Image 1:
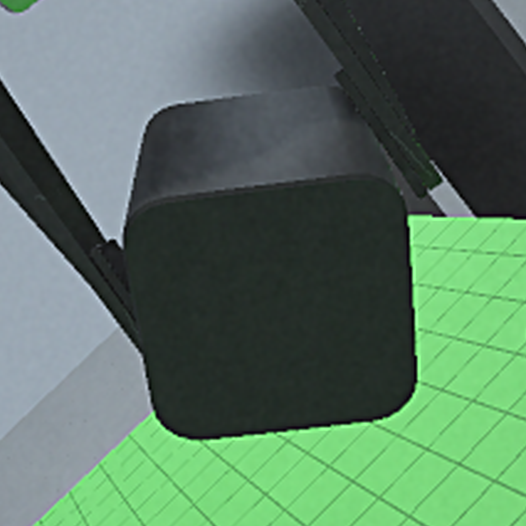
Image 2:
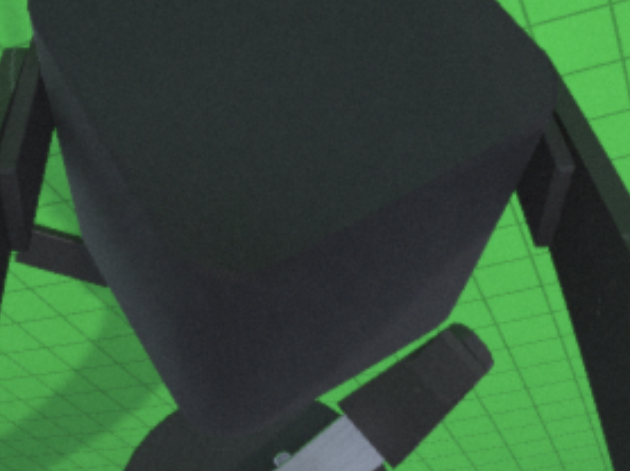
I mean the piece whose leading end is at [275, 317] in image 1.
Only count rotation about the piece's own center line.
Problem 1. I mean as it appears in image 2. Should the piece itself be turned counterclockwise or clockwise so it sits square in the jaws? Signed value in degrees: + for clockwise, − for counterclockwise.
29.5
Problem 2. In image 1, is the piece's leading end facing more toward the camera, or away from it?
toward
